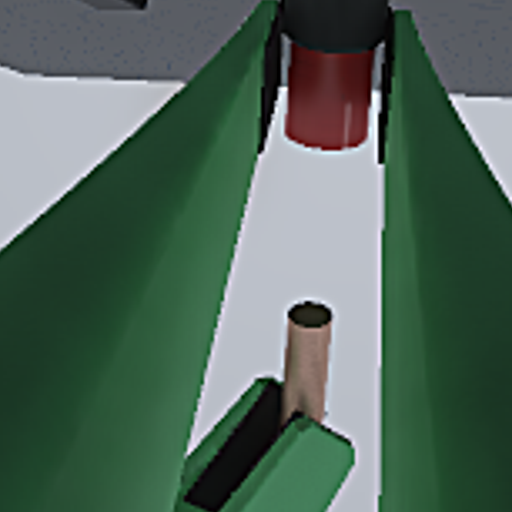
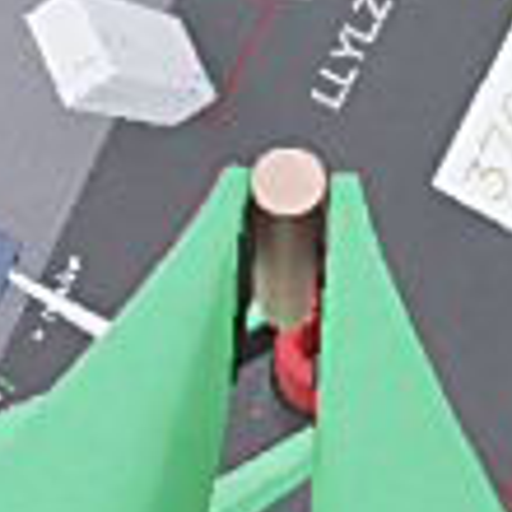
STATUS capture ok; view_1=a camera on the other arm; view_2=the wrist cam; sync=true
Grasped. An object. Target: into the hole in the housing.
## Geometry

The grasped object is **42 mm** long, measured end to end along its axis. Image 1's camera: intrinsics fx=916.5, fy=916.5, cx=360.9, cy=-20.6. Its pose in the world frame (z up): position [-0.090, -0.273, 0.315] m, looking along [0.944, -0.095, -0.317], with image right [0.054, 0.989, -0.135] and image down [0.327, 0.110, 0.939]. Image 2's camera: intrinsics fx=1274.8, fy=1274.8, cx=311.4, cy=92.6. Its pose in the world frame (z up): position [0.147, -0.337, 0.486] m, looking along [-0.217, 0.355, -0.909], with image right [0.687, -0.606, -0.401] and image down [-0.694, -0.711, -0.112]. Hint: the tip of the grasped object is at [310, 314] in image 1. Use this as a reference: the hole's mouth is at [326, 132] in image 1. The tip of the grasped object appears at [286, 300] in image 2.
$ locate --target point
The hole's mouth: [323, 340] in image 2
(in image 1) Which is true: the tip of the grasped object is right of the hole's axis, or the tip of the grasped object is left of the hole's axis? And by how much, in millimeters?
Left, 0.1 mm
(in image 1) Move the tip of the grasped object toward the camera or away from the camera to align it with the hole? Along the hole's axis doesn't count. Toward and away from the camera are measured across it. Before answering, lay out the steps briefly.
Image 1: tip at [310, 314], hole at [326, 132]
Image 2: tip at [286, 300], hole at [323, 340]
Let g be the gap along the axis, d the offset away from image 1's camera, and s the offset to the right in image 1
s ≈ -0.1 mm
In image 1 it looks 32.6 mm out along the axis: 0.92 g - 0.39 d = 32.6
In image 2 it looks -5.9 mm across the axis (right is positive): 0.8 d - 0.6 s = -5.9
Solving: g = 32.3 mm, d = -7.4 mm
Answer: Away
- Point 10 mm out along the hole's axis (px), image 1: [321, 183]
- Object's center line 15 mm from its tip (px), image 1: [304, 386]
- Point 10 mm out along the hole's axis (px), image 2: [325, 322]
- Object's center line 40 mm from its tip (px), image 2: [288, 189]
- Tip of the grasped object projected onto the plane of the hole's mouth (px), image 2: [284, 363]
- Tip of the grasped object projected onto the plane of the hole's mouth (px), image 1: [323, 149]
